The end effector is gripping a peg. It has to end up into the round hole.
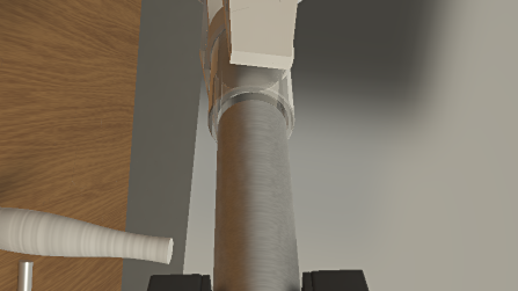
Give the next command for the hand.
Move the peg 6 mm to the far side. Then guide it straight in.
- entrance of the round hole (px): (251, 123)
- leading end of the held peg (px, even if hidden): (252, 124)
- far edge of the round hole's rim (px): (251, 150)
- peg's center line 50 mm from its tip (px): (256, 274)
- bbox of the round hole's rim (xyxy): [217, 94, 285, 150]
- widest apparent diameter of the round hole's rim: 68 px
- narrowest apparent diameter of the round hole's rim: 55 px
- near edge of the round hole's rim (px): (250, 94)
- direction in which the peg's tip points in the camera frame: [-0.01, -0.75, 0.66]
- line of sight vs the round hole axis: 36.6°
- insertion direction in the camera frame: [0.00, -0.75, 0.66]
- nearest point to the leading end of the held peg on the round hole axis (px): (251, 142)
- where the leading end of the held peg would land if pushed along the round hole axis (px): (251, 105)
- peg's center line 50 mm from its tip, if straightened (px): (254, 275)
